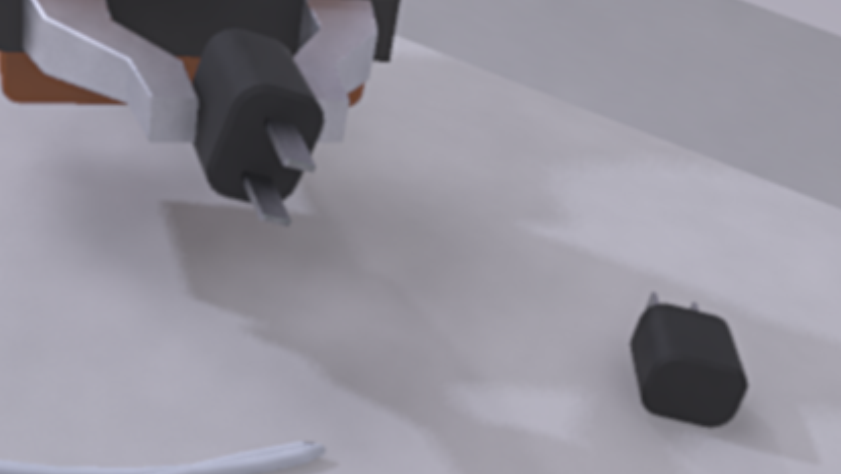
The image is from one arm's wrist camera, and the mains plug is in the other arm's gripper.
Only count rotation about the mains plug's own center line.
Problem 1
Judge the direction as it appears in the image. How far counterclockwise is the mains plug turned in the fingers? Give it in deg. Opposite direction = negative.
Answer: -15.8
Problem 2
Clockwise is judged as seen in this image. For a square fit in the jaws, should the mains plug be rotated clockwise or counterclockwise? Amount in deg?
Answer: Counterclockwise, 15.8°
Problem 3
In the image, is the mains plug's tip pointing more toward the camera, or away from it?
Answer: Toward
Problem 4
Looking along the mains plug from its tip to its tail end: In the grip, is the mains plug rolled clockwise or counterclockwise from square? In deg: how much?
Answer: Clockwise, 15.8°
